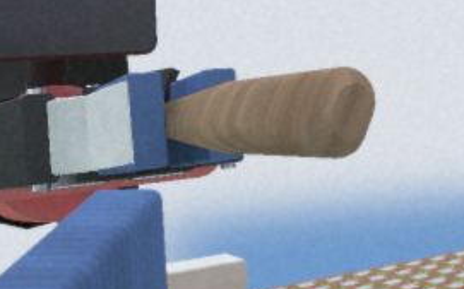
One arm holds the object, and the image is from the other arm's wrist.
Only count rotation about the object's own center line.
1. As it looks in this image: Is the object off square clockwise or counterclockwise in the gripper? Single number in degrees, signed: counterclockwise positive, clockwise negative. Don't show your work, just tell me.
-27
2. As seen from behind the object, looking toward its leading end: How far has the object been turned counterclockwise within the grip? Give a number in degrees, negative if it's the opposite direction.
27
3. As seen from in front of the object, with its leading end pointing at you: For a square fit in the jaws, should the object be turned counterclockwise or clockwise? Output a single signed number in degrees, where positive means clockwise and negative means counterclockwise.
-27
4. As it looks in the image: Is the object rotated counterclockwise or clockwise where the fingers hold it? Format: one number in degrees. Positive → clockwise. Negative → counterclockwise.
27
